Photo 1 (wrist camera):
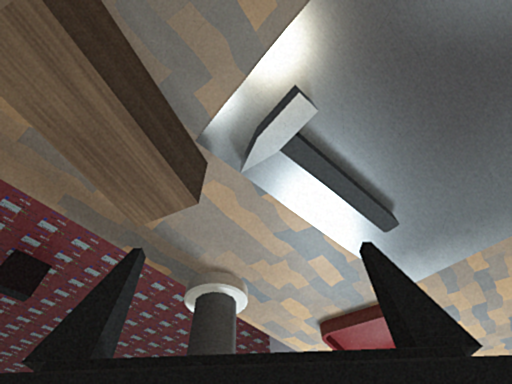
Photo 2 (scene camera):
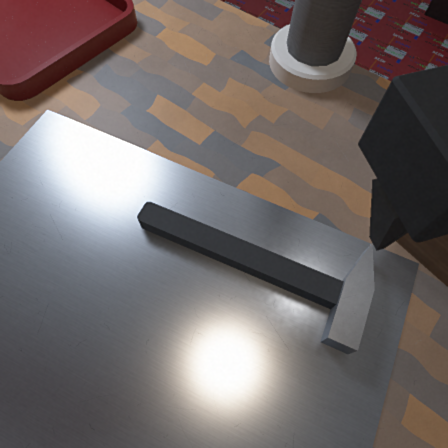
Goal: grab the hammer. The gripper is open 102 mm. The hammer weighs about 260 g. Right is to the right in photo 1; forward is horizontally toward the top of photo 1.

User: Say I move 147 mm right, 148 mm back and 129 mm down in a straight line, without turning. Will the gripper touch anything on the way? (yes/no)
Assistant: no
